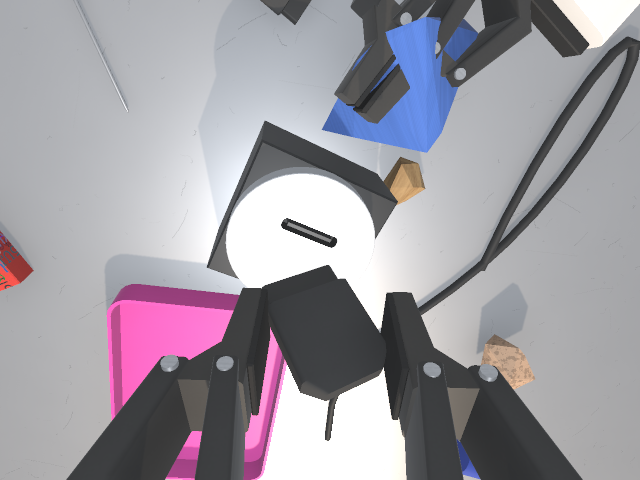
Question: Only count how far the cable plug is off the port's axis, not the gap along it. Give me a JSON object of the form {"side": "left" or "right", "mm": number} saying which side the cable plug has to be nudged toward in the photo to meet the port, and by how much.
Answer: {"side": "right", "mm": 8.3}
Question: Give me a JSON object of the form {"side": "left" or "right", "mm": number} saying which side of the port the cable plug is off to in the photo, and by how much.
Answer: {"side": "left", "mm": 8.3}
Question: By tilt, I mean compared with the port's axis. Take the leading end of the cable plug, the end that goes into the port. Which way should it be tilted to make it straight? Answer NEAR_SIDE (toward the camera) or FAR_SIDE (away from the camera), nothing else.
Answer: FAR_SIDE
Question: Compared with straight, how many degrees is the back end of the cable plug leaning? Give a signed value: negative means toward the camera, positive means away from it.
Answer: +26°
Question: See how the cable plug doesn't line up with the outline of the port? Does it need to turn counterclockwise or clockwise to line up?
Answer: clockwise
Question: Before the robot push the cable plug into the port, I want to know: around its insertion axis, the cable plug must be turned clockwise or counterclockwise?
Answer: Clockwise
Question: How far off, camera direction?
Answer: 3.4 mm too close to the camera.
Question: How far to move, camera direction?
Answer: 3.4 mm away from the camera.
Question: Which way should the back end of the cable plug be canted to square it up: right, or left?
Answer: It should be canted left.
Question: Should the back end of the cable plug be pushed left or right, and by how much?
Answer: Left, 20°
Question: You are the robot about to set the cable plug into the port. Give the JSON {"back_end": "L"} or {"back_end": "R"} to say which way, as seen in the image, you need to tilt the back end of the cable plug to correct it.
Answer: {"back_end": "L"}
